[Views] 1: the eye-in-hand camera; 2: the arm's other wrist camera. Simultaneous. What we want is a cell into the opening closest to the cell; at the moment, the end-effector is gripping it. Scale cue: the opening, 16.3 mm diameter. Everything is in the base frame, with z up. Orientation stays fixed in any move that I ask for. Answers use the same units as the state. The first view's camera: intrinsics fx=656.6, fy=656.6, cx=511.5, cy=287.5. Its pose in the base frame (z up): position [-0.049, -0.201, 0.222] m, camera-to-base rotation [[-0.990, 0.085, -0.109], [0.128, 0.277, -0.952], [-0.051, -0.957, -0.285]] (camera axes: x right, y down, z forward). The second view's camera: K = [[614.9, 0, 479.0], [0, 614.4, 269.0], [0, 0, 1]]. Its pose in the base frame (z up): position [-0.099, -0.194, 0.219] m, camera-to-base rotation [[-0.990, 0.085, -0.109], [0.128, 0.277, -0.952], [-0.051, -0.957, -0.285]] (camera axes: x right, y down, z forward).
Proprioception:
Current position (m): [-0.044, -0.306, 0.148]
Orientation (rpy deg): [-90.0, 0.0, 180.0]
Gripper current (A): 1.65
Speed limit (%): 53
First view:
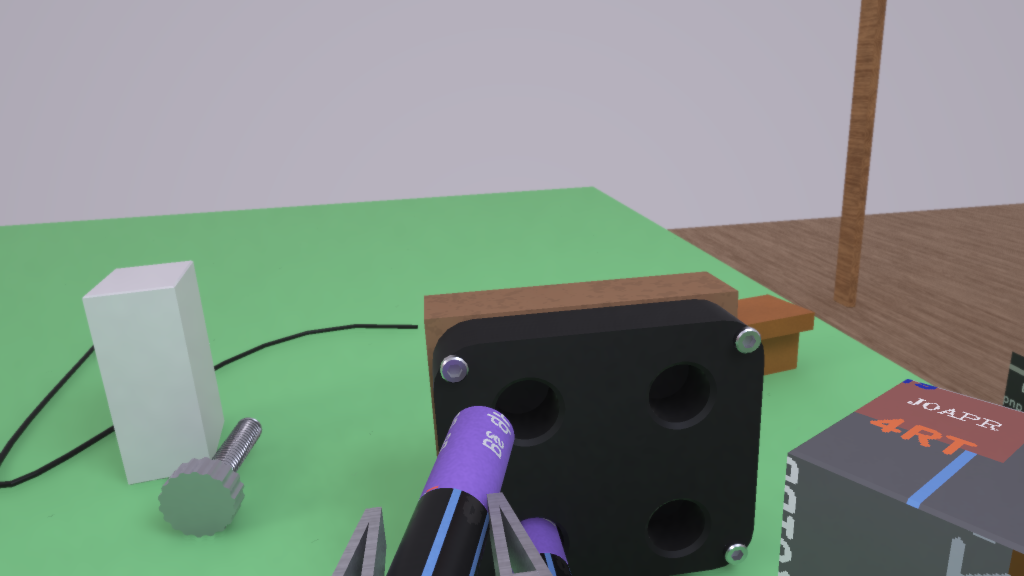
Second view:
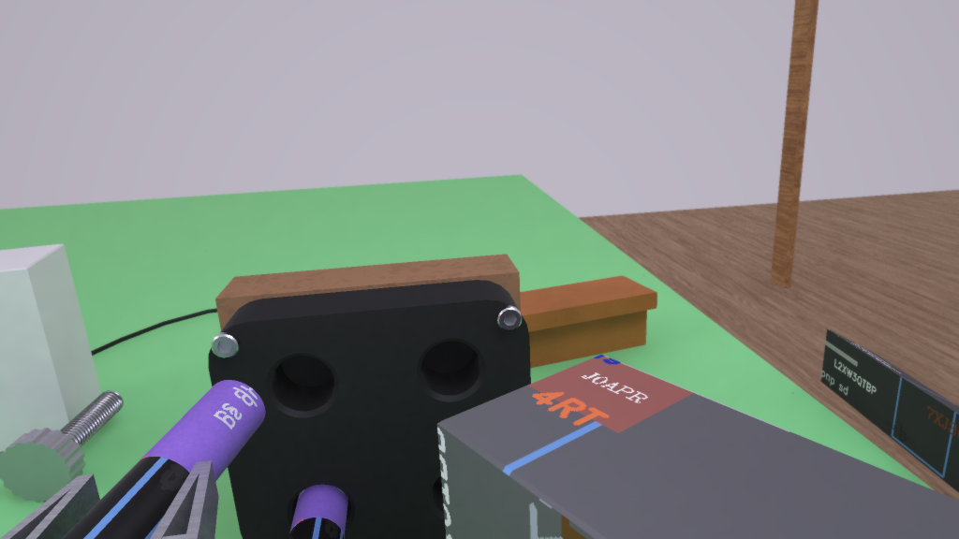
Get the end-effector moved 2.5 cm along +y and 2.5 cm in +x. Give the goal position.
[-0.019, -0.281, 0.148]
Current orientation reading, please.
[-90.0, 0.0, 180.0]
